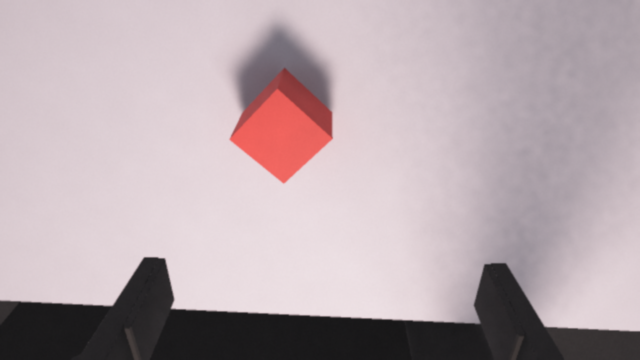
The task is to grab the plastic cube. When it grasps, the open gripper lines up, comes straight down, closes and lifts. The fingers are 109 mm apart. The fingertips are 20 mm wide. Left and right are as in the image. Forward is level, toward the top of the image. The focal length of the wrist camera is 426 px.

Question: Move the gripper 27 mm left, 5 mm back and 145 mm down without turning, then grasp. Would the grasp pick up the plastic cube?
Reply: Yes
